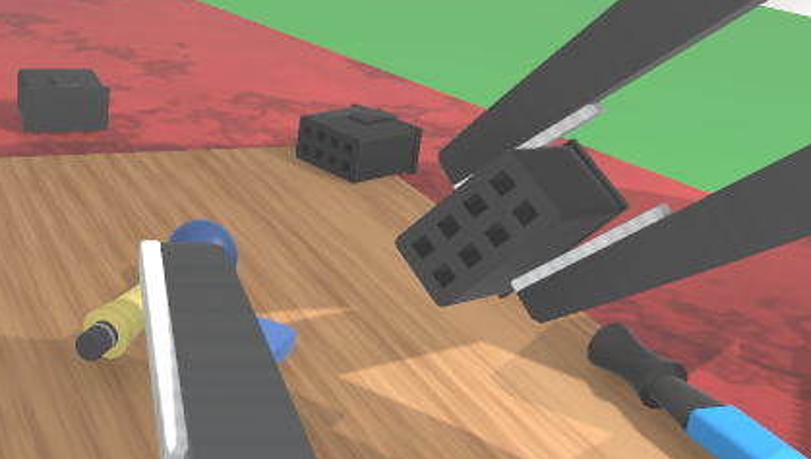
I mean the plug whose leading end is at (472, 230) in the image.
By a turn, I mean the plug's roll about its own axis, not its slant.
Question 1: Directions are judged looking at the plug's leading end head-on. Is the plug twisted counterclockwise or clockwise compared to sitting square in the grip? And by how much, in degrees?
counterclockwise, 9 degrees
